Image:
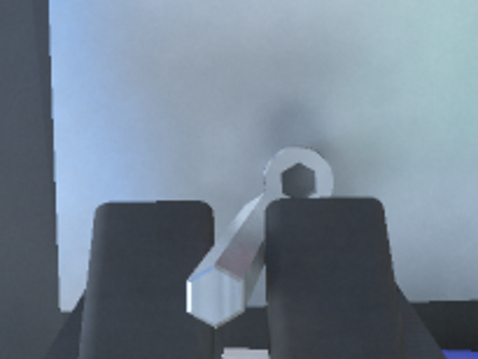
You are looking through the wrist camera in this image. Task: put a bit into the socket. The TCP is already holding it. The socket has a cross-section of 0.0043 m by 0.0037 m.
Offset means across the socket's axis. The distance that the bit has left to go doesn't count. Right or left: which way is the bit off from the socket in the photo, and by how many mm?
Left, 4.4 mm

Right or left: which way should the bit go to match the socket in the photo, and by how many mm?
Right, 4.4 mm

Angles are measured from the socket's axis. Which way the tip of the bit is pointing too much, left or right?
It points too much to the right.

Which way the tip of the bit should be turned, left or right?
It should be turned to the left.

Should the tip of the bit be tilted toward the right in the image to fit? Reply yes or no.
no
